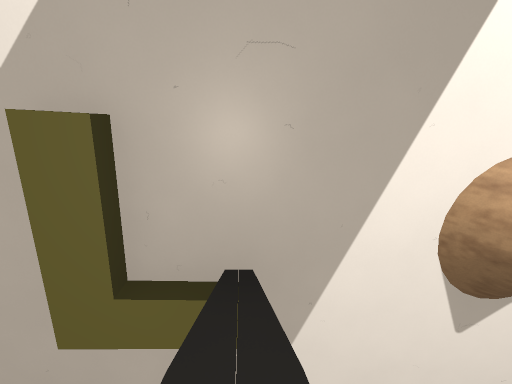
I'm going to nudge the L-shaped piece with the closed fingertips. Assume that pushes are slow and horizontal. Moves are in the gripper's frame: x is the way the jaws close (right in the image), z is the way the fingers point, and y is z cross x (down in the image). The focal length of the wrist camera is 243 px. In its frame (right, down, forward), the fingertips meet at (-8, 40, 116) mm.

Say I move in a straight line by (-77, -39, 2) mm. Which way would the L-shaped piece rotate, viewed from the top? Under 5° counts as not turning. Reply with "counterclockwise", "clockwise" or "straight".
counterclockwise
